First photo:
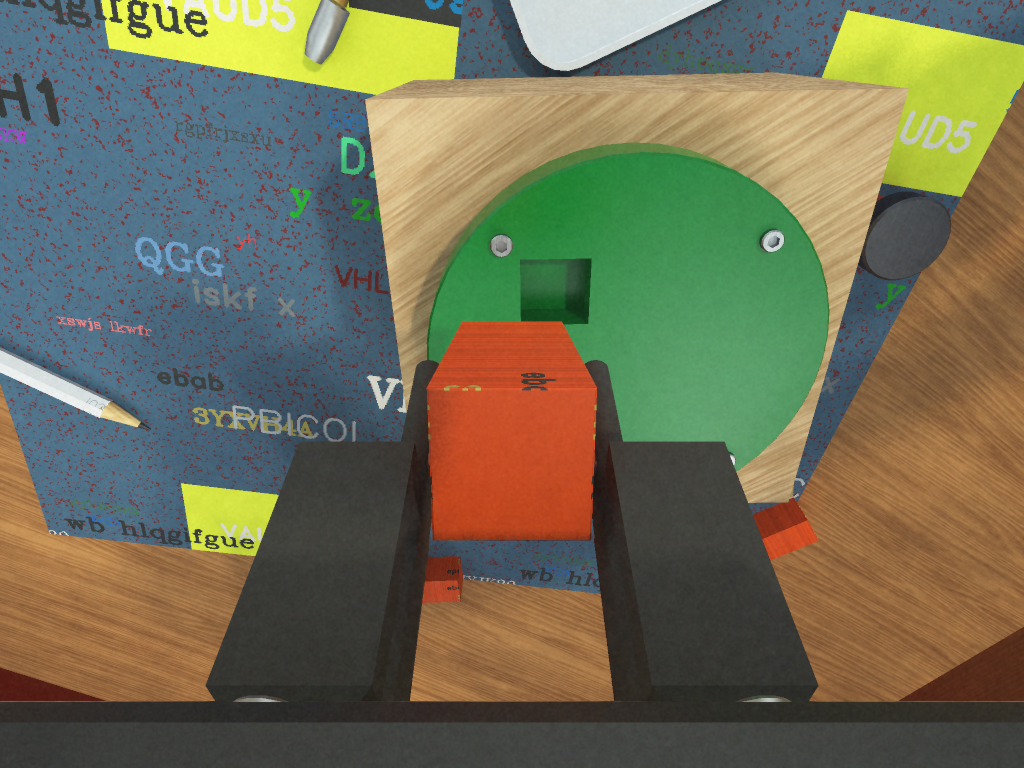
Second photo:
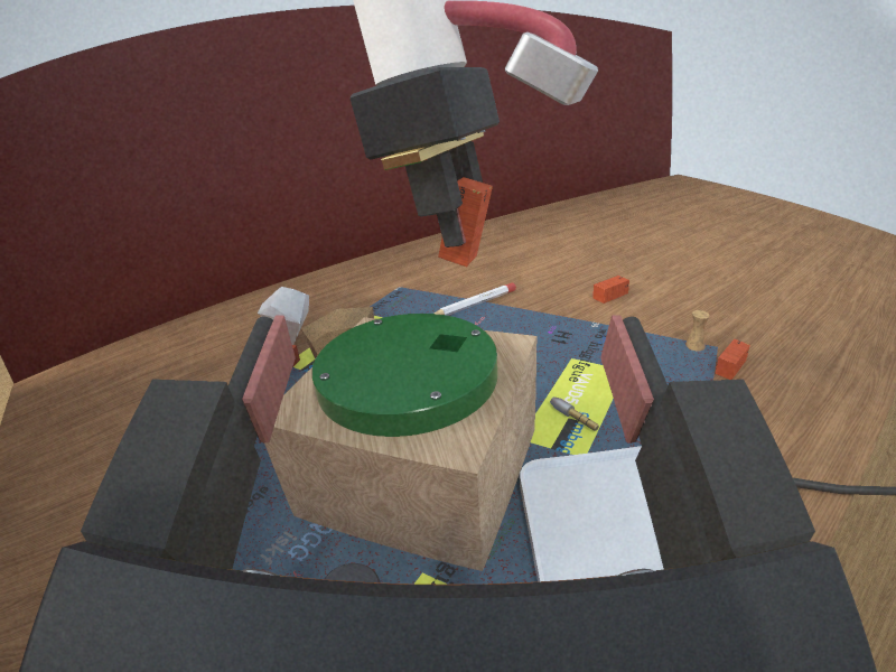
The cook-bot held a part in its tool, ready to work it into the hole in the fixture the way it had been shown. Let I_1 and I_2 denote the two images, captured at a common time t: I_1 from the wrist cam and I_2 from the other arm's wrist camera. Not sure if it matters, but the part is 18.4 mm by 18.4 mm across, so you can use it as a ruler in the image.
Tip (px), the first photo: (512, 369)
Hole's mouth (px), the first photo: (555, 292)
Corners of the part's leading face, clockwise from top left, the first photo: (462, 321), (561, 321), (559, 416), (464, 416)
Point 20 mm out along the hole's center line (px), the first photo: (560, 323)
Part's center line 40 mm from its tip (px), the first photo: (511, 446)
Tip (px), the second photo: (457, 257)
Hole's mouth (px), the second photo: (448, 342)
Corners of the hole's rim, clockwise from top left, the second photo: (439, 334), (467, 337), (457, 352), (428, 348)
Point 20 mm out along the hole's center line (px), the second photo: (445, 314)
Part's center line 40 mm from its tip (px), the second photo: (470, 195)
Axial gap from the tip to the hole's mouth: 54.2 mm
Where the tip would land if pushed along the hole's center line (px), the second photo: (463, 335)
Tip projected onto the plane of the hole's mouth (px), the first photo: (511, 272)

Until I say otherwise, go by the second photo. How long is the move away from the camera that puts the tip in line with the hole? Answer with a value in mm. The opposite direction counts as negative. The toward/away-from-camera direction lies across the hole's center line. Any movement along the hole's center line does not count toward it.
-8.6

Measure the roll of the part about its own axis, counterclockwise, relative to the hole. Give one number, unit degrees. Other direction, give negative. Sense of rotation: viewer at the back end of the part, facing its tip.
-1

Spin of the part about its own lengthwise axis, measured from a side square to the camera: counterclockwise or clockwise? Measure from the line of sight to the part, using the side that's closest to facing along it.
Clockwise

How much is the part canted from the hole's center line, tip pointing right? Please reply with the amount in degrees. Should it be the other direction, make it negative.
-14

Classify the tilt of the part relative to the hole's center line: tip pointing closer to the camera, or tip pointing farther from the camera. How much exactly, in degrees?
Farther, 6°

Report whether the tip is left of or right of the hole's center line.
Right
